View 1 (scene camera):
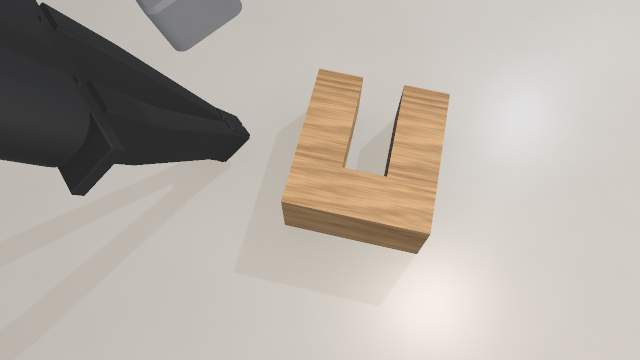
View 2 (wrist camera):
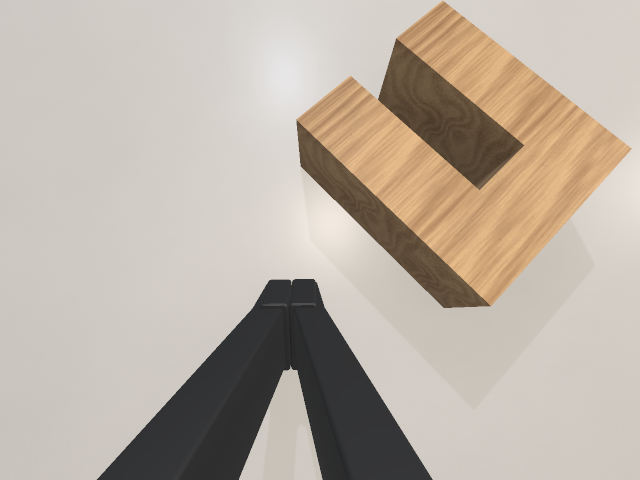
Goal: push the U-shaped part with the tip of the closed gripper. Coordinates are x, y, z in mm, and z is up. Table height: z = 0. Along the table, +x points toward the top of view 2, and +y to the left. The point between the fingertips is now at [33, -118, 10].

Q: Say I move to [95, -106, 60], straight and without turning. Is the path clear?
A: Yes

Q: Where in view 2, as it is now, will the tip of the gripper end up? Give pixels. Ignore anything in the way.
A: [238, 64]

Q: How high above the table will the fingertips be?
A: 60 mm

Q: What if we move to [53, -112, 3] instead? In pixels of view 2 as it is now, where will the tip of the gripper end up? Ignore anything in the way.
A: [280, 258]
